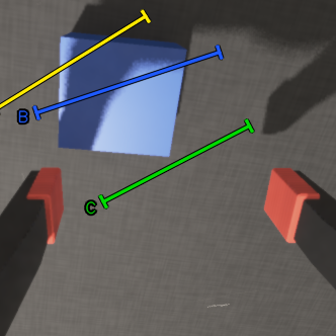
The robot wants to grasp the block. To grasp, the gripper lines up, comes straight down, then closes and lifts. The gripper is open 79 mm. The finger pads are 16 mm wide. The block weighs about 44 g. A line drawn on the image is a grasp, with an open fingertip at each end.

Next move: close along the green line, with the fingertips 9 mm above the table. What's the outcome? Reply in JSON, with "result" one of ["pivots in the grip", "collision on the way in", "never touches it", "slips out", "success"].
{"result": "never touches it"}
